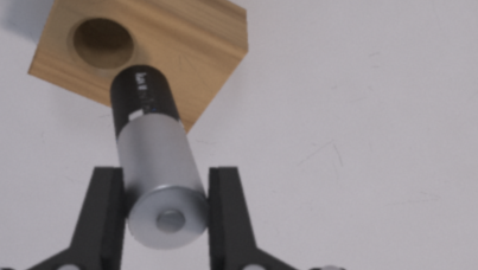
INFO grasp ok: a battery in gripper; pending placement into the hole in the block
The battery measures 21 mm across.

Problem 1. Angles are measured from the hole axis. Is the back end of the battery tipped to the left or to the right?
right
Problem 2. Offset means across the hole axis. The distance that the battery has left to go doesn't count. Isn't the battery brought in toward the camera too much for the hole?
No
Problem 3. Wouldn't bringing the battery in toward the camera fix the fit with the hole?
Yes
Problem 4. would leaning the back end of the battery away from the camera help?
yes
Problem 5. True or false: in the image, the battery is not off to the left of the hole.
True
